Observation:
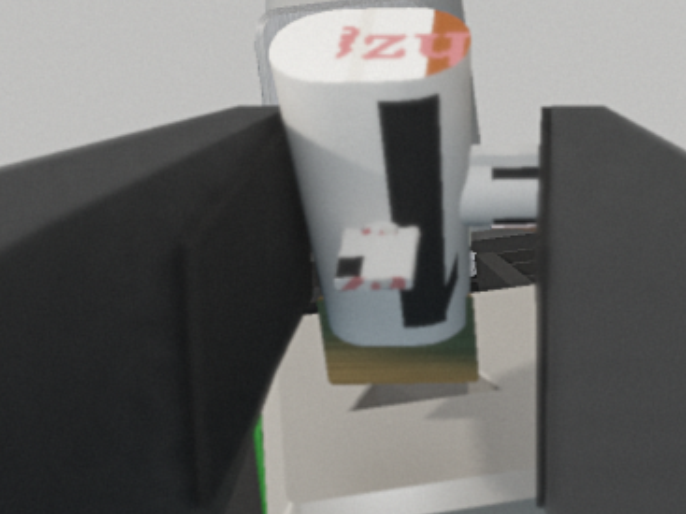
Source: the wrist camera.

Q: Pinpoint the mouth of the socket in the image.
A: (424, 384)
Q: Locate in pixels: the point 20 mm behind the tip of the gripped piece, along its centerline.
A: (386, 190)
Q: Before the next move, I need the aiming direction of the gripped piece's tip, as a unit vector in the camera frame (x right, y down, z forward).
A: [0.03, 0.83, 0.55]
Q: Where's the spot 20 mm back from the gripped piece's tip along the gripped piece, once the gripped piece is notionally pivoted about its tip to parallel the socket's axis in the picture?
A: (389, 183)
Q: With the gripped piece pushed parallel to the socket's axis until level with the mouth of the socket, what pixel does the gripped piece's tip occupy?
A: (410, 422)
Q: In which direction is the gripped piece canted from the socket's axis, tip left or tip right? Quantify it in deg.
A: Right, 1°
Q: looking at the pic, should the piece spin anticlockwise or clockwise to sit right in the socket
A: anticlockwise
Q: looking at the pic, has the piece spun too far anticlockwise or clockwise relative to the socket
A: clockwise
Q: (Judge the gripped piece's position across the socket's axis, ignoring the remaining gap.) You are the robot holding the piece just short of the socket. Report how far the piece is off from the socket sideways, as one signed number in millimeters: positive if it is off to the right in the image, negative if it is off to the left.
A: -1.6 mm
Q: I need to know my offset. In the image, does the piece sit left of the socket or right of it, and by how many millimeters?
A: Left of it, 1.6 mm
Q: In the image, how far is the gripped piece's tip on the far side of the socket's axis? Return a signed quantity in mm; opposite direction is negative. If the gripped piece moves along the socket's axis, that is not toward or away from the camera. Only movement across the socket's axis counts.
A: -5.4
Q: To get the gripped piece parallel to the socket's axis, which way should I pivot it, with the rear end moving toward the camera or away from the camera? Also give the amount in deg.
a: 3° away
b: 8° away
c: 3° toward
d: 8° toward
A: a
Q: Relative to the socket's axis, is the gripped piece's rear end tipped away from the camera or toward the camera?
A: Toward
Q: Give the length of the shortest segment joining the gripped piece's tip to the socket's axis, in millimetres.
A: 5.6 mm
